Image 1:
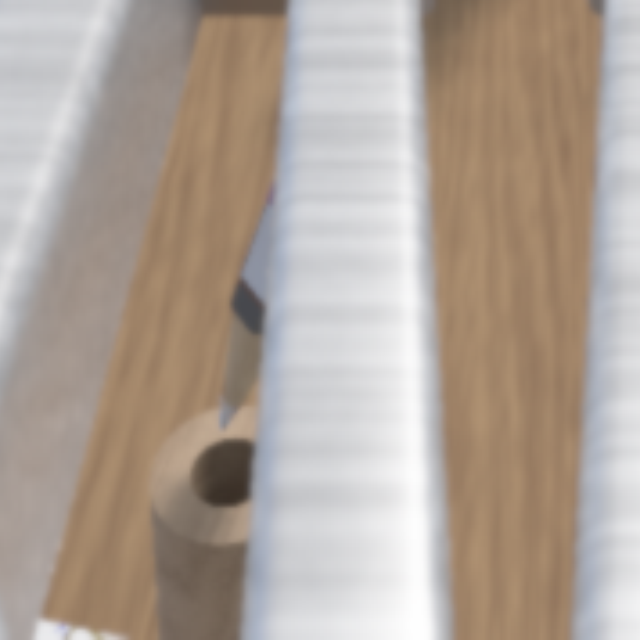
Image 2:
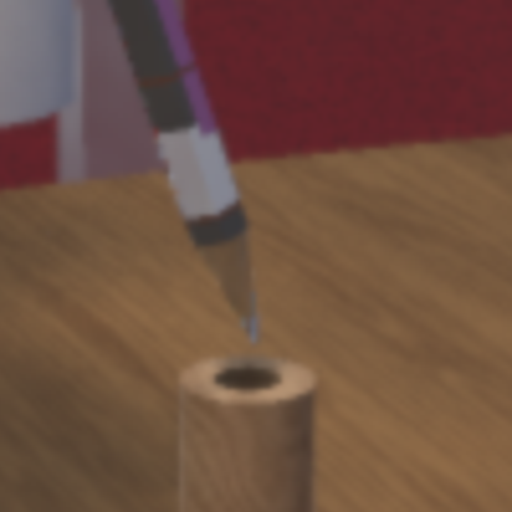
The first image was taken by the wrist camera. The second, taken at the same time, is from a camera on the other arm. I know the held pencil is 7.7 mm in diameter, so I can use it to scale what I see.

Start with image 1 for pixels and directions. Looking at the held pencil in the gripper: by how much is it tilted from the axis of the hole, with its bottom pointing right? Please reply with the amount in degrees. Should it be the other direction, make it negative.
-18
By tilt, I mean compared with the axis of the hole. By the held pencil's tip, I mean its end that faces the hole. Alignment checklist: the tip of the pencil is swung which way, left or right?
left
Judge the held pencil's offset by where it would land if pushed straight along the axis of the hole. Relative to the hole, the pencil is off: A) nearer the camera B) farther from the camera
B
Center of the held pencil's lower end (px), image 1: (222, 427)
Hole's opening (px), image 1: (230, 472)
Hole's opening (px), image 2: (247, 378)
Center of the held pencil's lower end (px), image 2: (257, 343)
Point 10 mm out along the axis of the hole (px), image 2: (248, 300)
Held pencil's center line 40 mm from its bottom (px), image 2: (156, 47)
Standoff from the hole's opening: 4.7 mm
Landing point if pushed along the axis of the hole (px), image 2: (256, 380)
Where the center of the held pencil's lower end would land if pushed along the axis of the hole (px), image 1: (224, 464)
